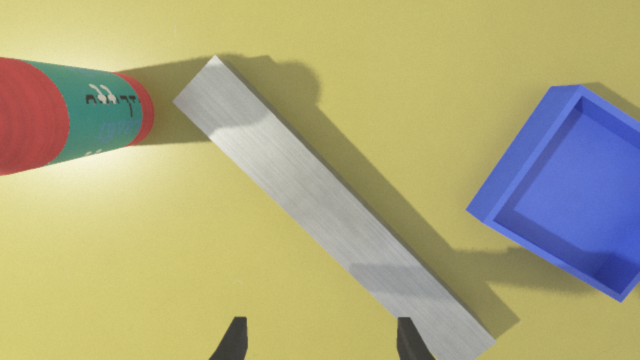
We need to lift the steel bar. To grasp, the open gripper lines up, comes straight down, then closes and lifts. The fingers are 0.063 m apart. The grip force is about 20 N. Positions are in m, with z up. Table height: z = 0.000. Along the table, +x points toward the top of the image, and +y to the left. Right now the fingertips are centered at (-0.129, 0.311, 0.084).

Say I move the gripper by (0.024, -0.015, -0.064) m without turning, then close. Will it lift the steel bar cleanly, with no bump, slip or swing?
No

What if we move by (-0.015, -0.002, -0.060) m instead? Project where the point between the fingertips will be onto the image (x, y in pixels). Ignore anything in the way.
(325, 290)

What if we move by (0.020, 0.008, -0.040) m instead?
(307, 249)

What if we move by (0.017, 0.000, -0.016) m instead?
(322, 278)
